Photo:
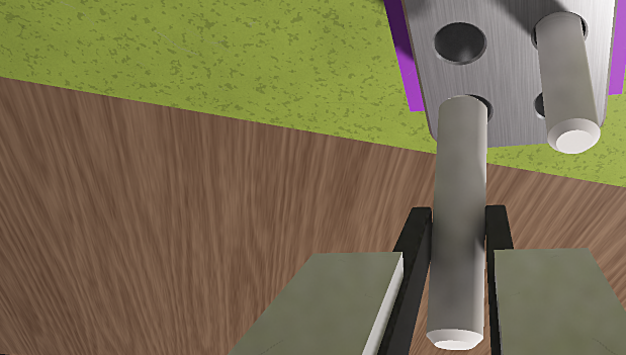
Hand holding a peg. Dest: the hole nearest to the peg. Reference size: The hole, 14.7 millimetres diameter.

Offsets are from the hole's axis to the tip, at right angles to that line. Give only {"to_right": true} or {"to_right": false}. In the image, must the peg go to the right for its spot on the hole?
{"to_right": false}
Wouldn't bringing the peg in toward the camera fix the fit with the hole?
No
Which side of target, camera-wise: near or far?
Near.
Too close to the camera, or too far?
Too close.
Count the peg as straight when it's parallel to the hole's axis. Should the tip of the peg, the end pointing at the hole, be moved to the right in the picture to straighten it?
No
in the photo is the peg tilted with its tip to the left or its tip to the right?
right
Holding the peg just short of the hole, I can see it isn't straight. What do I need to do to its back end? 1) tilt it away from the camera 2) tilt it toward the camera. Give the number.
2
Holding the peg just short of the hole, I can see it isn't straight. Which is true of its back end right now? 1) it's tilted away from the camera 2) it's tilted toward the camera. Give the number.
1
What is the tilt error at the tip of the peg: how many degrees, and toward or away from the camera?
10.3° toward the camera
